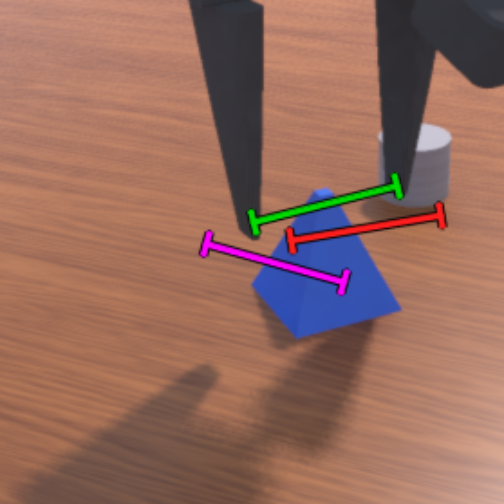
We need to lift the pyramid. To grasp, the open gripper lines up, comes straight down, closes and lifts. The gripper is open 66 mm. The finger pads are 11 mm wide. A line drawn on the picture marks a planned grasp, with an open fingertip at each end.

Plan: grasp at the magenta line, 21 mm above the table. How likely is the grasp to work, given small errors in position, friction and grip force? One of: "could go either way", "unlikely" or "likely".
unlikely
